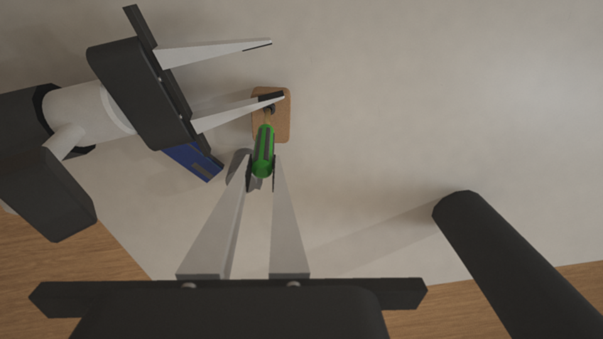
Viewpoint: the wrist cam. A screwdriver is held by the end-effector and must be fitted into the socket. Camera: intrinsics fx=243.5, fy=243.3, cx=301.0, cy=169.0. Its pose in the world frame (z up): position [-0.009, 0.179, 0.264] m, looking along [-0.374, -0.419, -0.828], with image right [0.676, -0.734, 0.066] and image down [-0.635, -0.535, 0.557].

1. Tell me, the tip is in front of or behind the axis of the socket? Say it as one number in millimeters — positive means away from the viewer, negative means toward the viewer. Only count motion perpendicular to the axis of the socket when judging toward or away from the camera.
1
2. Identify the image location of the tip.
(268, 110)
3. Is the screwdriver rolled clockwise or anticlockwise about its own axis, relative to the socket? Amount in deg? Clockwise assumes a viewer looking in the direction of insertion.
Hard to tell from this view: somewhere between 32° clockwise and 11° anticlockwise. A closer look or another angle would help.
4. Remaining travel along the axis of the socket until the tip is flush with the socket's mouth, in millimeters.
Can't tell exactly at this size: probably 0 to 6 mm. A closer look would settle it.
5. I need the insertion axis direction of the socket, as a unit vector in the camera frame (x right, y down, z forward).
[-0.07, -0.56, 0.83]
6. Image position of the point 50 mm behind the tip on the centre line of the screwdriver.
(265, 132)
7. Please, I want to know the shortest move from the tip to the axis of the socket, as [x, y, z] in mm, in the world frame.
[1.3, -0.4, 0.0]
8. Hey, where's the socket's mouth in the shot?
(269, 109)
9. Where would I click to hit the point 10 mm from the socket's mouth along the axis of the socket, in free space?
(268, 113)
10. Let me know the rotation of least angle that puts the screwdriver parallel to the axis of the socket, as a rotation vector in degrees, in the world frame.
[-1, 0, 0]
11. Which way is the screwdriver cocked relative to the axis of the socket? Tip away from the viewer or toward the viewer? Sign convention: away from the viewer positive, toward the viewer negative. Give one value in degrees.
0
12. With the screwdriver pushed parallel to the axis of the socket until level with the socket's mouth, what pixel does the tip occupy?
(268, 110)
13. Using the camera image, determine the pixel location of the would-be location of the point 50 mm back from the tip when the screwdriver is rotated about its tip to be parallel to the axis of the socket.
(265, 131)
